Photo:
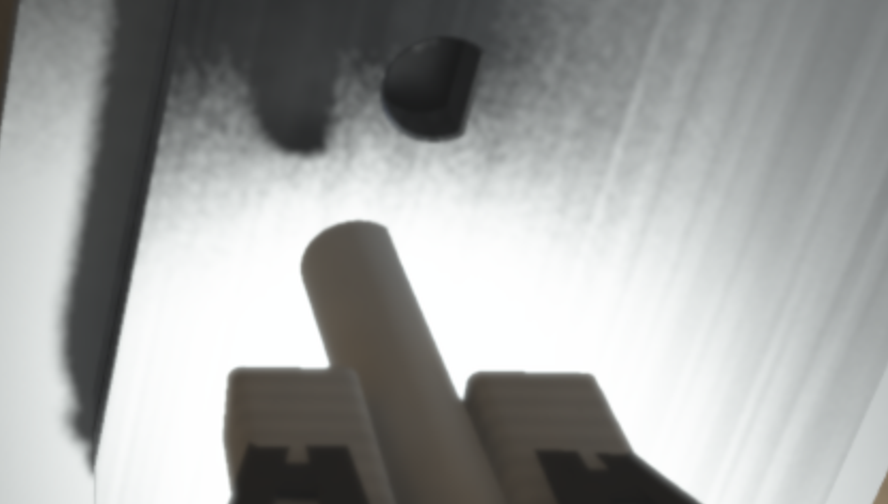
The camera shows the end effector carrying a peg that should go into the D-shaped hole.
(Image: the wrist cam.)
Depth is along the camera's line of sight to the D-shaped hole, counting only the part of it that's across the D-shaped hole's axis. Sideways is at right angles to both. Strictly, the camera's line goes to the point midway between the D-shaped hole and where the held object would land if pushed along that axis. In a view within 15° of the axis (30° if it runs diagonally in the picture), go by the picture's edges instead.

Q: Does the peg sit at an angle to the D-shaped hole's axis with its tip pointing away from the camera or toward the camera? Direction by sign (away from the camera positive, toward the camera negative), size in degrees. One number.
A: -5
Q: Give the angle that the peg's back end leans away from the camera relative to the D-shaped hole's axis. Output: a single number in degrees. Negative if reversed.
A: 5
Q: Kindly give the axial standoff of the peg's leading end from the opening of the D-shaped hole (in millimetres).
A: 10.0 mm
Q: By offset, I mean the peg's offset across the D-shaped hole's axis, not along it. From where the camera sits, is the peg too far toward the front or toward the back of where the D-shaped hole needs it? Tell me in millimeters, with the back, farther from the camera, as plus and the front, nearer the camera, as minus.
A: +6.1 mm
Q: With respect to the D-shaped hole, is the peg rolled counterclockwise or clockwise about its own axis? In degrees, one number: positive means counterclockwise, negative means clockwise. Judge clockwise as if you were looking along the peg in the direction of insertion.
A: 8
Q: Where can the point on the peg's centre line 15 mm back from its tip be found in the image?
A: [399, 389]
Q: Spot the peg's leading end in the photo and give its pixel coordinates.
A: [352, 264]
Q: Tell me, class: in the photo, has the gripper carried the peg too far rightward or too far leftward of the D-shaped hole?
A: It has carried it too far leftward.
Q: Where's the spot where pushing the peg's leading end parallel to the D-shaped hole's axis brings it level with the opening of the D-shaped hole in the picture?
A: [331, 201]
